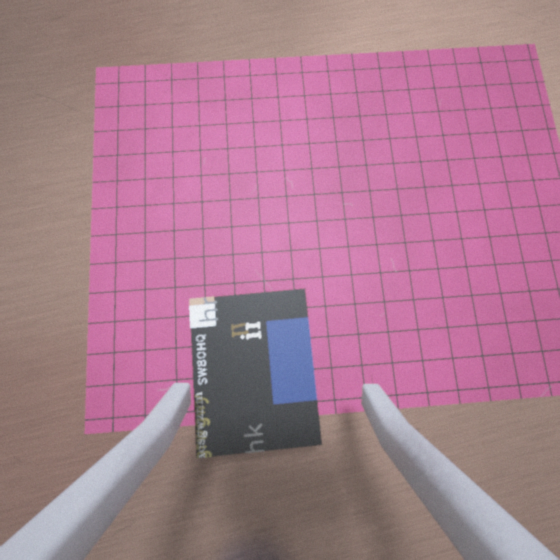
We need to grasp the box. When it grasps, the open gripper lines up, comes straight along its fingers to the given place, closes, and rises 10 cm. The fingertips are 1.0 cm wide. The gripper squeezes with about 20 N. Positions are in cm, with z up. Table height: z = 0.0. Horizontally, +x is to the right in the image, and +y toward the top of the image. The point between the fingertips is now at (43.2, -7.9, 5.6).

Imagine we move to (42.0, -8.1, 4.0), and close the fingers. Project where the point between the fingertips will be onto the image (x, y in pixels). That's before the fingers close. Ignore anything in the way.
(250, 393)

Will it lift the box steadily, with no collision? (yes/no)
no

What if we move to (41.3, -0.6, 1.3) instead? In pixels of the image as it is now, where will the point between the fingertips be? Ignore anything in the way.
(244, 246)

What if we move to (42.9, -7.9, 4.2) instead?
(270, 387)

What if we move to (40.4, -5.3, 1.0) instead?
(226, 328)

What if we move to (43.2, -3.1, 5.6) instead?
(276, 275)

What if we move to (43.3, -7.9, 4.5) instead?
(278, 389)

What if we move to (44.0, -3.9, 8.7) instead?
(302, 284)

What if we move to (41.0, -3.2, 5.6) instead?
(224, 277)
